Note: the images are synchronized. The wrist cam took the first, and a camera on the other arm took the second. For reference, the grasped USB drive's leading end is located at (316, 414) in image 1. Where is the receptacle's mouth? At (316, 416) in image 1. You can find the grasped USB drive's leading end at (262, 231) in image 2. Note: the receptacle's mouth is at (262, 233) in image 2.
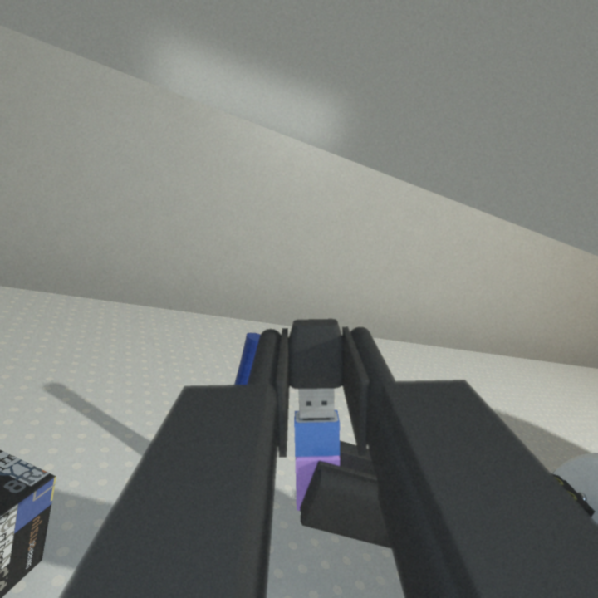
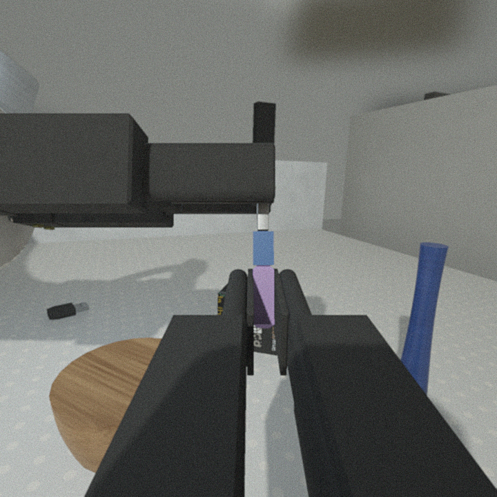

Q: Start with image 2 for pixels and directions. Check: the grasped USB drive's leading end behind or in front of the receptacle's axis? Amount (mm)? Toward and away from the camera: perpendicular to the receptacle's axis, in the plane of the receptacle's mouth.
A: 0.0 mm

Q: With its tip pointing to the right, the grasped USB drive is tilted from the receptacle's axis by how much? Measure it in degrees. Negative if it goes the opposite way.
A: 0
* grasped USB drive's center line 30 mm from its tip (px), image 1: (315, 332)
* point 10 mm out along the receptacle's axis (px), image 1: (316, 390)
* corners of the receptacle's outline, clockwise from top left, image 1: (298, 413), (333, 412), (334, 420), (298, 420)
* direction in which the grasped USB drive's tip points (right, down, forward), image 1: [0.02, 0.97, 0.25]
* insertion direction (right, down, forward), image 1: [0.02, 0.97, 0.25]
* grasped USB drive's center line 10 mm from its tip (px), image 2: (262, 207)
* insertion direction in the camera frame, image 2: [0.00, 1.00, -0.07]
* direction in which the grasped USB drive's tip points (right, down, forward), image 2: [0.00, 1.00, -0.07]
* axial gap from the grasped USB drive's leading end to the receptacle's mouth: 0.7 mm
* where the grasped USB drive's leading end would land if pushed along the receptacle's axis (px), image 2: (262, 233)
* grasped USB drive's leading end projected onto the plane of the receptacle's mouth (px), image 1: (316, 416)

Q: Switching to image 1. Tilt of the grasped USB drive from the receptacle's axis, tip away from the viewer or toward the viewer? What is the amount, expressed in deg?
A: 0°

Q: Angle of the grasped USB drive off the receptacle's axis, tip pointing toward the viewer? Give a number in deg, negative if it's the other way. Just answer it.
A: 0
